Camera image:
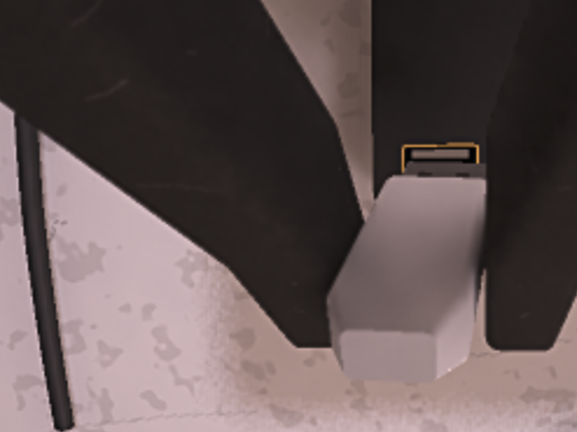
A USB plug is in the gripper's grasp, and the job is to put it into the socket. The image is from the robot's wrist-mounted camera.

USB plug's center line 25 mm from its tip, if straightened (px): (461, 227)
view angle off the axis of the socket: 14°
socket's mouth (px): (440, 159)
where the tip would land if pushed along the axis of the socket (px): (440, 145)

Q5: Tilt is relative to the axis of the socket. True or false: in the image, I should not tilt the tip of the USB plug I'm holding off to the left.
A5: False

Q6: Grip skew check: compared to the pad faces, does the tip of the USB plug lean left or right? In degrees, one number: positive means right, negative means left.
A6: 3

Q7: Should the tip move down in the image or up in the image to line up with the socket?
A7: down
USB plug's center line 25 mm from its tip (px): (425, 245)
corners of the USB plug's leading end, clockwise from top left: (407, 161), (489, 163), (489, 191), (408, 189)

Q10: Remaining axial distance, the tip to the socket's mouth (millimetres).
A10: Unclear when looking along the axis: roughly 17 to 33 mm. A look from the side would settle it.

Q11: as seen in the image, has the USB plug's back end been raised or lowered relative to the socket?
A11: it's been lowered.

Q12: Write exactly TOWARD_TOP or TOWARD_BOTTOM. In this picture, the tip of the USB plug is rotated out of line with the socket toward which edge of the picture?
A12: TOWARD_TOP
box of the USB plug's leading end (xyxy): [407, 161, 489, 191]
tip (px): (448, 176)
